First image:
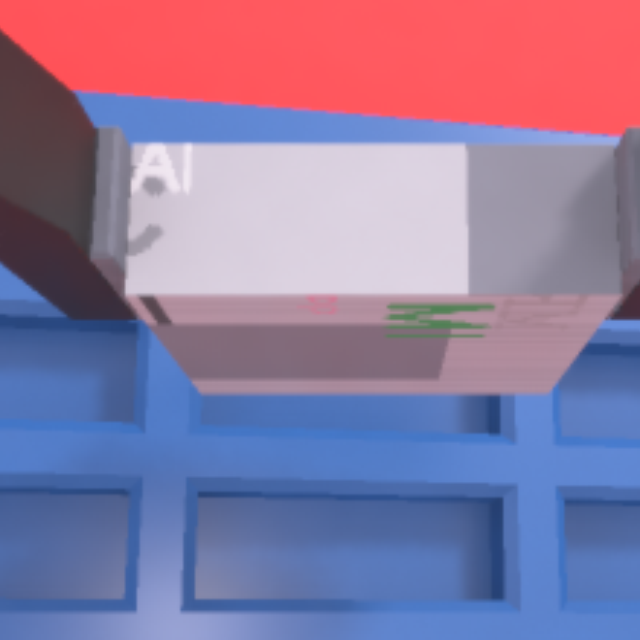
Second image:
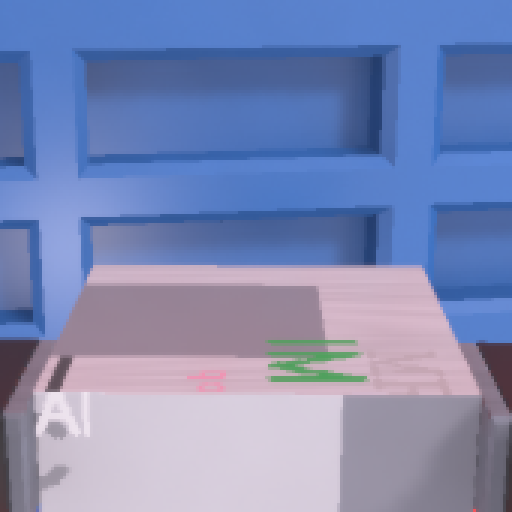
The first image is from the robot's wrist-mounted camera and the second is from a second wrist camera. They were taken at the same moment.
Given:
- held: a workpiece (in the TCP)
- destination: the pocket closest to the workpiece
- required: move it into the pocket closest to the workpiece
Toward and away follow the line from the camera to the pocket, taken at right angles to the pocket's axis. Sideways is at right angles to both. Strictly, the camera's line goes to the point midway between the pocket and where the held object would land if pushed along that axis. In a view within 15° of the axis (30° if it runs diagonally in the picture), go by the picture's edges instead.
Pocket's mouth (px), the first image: [356, 377]
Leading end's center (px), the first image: [374, 339]
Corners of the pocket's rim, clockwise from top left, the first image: [204, 320], [501, 335], [504, 432], [201, 422]
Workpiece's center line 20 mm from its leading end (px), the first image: [374, 298]
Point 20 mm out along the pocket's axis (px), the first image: [378, 347]
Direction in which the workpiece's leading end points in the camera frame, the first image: [0.00, 0.22, 0.98]
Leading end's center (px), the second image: [257, 315]
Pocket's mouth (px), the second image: [239, 270]
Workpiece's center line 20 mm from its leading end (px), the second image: [257, 365]
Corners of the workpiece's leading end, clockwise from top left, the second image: [94, 264], [421, 266], [416, 365], [98, 363]
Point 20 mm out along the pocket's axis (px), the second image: [260, 306]
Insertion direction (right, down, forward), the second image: [-0.16, -0.29, 0.94]
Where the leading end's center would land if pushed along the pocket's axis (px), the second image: [232, 270]
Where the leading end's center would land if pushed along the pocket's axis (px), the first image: [349, 377]
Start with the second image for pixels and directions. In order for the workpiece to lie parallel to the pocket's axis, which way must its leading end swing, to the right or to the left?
Left
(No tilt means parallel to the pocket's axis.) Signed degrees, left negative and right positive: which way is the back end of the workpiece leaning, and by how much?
-9°
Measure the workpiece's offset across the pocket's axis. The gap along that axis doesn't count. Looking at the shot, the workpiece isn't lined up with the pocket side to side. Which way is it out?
Left
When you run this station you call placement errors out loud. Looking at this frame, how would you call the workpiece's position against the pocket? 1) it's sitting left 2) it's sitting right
1
